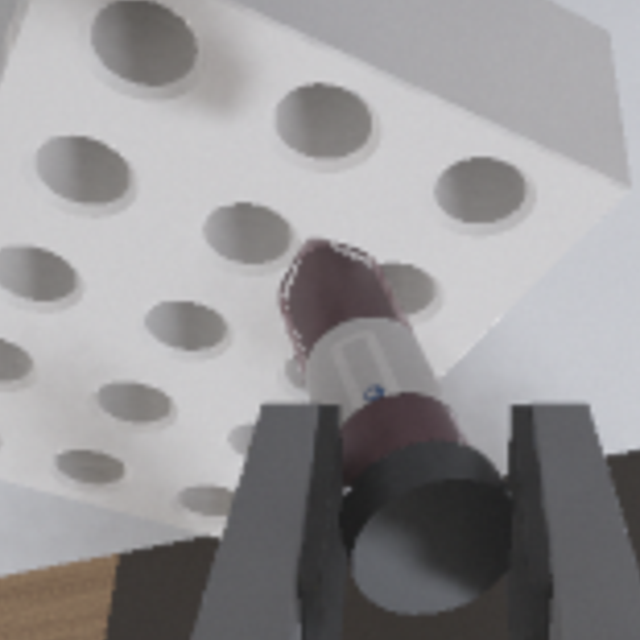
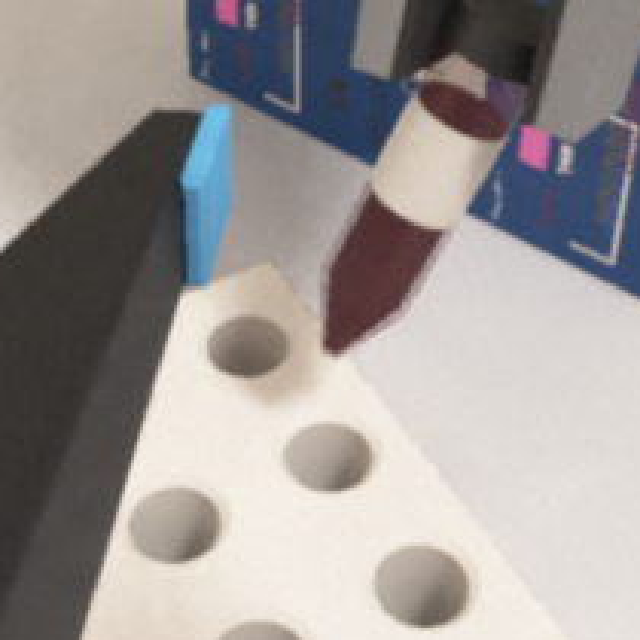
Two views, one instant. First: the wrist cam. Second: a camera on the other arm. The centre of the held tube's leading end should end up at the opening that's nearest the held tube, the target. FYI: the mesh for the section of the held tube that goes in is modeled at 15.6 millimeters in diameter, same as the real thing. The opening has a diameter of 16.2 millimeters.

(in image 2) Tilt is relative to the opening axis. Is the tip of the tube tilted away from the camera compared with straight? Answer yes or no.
no
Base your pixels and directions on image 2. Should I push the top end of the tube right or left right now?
Left
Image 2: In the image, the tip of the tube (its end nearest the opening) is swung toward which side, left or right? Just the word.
left
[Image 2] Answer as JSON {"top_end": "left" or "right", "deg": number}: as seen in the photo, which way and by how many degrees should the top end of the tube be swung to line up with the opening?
{"top_end": "left", "deg": 22}
